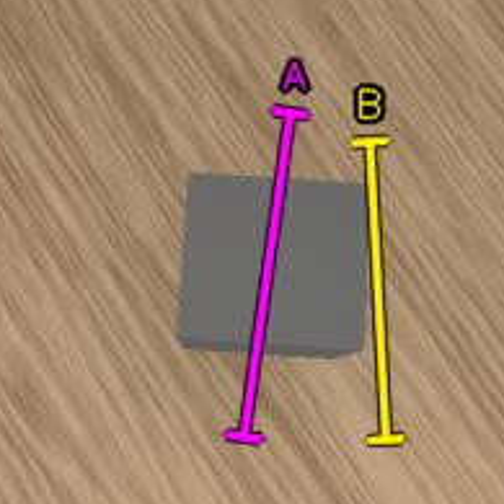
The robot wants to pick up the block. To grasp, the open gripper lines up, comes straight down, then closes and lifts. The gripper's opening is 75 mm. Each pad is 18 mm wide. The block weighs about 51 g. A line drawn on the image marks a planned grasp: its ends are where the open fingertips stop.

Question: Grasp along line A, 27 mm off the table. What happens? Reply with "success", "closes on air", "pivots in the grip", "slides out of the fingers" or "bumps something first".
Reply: success
